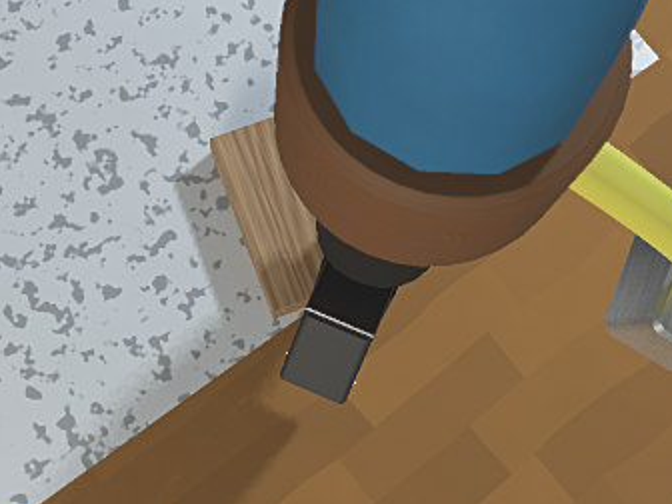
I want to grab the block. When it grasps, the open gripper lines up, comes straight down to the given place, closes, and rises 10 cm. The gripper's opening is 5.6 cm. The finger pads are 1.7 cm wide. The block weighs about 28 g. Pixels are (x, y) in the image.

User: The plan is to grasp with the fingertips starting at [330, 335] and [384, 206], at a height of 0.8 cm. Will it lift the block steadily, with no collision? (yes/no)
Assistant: no
